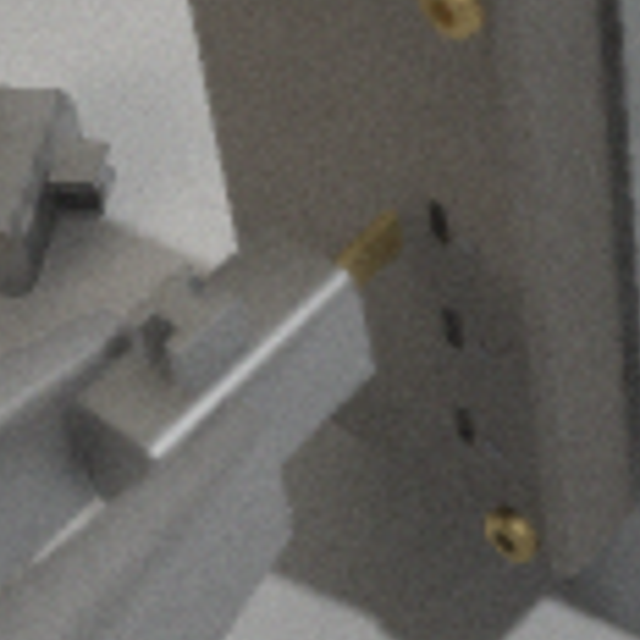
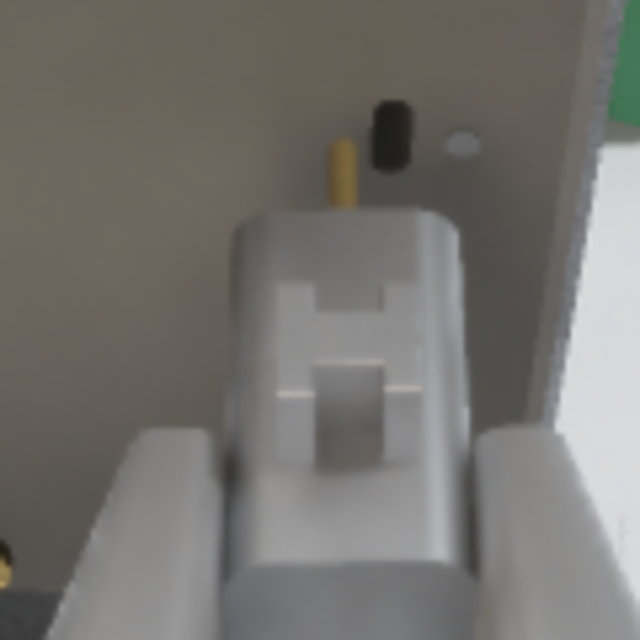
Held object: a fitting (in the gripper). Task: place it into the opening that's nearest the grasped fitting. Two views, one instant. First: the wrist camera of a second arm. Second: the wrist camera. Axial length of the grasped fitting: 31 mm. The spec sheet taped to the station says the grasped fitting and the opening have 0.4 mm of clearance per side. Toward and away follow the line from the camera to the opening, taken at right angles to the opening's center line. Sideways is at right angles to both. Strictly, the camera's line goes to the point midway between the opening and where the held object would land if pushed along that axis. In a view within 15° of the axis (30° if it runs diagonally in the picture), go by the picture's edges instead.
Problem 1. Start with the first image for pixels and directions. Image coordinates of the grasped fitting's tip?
[395, 228]

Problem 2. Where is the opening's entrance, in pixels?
[438, 223]

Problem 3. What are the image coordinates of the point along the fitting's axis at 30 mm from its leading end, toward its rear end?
[137, 469]

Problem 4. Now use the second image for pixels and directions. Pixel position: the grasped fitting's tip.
[343, 169]

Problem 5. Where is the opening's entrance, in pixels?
[391, 136]

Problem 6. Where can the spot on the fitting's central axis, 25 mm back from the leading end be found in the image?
[349, 542]

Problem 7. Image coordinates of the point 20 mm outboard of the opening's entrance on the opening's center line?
[396, 419]

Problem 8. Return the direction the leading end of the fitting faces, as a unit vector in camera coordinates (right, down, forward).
[-0.03, -0.76, 0.65]

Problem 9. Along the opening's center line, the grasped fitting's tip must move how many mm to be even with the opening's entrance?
2.7 mm

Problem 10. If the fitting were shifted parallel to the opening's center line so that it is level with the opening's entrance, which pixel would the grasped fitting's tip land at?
[343, 134]

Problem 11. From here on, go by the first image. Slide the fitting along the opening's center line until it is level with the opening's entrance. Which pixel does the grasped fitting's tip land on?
[416, 208]

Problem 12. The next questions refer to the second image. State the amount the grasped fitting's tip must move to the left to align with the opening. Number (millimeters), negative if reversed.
-2.7

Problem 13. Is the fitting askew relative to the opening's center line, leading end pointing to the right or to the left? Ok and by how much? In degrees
left, 1°

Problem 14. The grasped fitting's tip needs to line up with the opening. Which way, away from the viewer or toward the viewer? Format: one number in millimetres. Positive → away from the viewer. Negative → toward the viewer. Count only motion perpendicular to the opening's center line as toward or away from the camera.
+0.2
